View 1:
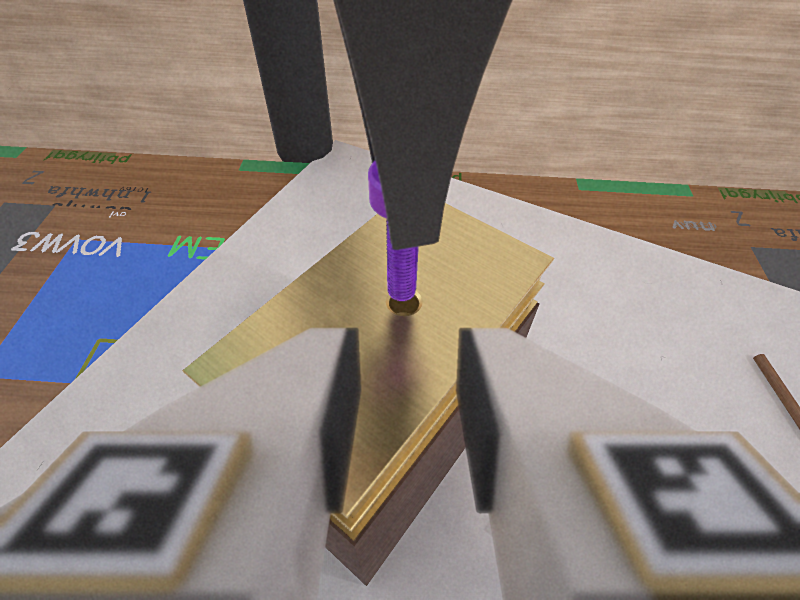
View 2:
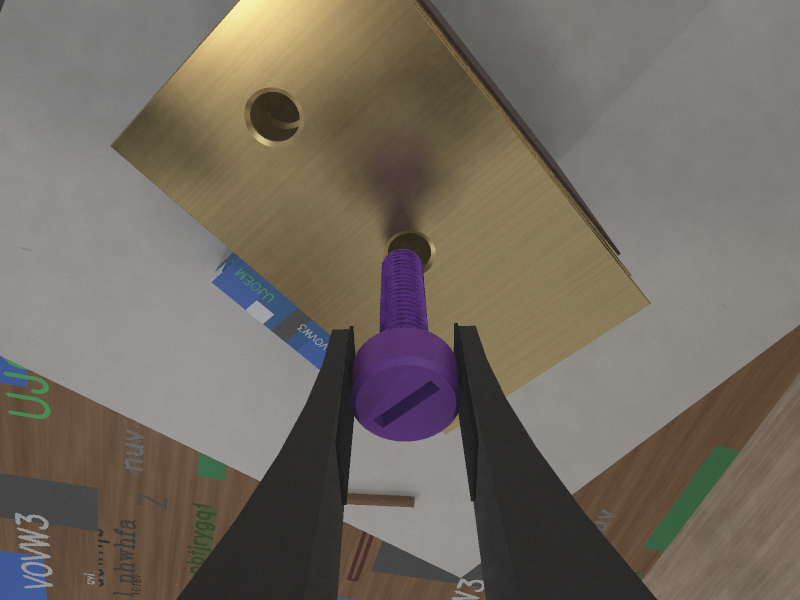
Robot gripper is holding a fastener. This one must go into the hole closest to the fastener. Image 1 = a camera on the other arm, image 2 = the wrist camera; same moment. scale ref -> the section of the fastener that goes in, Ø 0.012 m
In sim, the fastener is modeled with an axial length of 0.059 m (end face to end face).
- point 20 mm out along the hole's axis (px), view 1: [404, 270]
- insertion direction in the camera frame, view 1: [-0.02, 0.63, 0.78]
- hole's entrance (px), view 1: [404, 301]
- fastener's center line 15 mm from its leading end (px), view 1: [402, 265]

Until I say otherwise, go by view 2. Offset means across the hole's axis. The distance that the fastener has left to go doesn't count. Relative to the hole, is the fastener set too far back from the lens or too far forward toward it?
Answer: Too far forward toward the lens, 2 mm.

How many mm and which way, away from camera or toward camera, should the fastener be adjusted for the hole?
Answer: 2 mm away from the camera.
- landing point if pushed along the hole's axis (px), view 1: [401, 306]

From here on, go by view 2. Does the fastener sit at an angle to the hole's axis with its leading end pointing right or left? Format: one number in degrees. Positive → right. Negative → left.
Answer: 0.0
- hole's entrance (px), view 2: [409, 254]
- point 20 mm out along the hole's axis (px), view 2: [411, 287]
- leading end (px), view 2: [402, 266]
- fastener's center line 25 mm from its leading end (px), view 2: [403, 313]
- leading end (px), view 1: [401, 290]

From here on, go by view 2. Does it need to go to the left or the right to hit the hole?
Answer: right

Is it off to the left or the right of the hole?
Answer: left
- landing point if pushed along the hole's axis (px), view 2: [401, 249]
